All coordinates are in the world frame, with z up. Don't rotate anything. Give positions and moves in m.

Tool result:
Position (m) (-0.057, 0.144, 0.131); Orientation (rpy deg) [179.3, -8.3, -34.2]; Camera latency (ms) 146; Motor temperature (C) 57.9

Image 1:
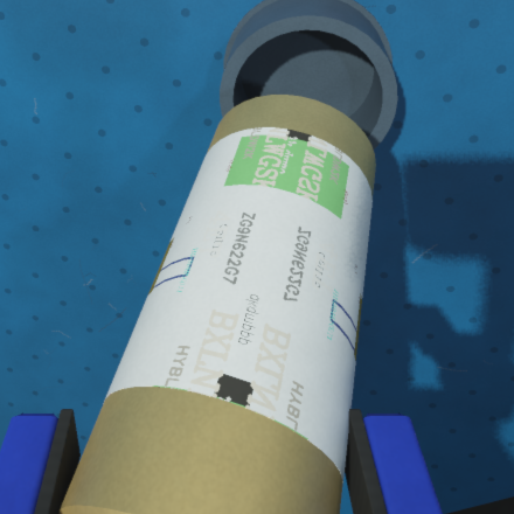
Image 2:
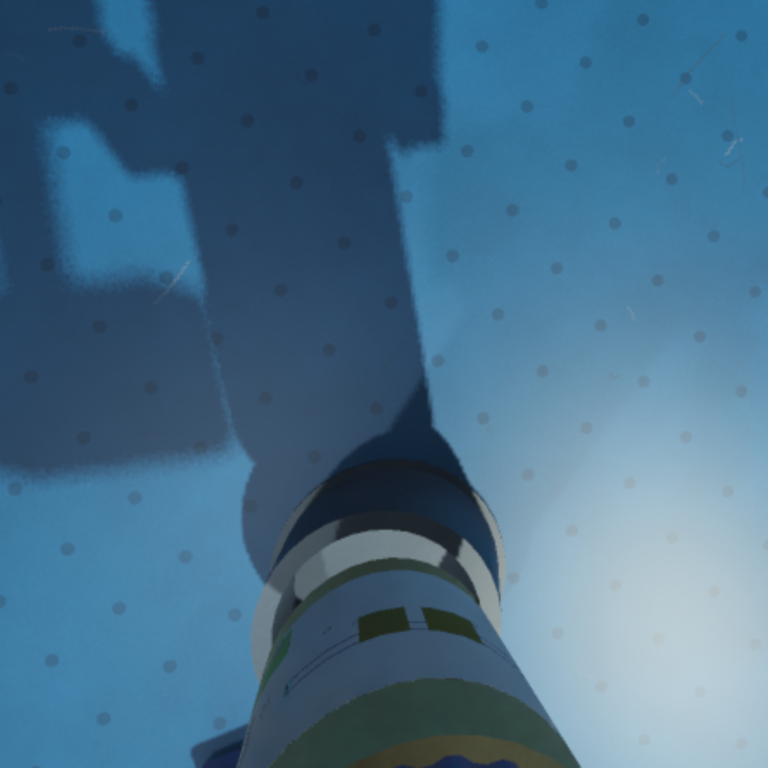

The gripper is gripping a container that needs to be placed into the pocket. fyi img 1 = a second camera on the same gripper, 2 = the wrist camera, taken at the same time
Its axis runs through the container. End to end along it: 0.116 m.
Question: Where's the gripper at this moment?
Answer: (-0.057, 0.144, 0.131)

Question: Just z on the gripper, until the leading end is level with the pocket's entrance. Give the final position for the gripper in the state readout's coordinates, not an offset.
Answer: (-0.057, 0.144, 0.104)

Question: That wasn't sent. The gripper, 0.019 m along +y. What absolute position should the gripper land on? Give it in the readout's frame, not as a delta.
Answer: (-0.057, 0.163, 0.131)
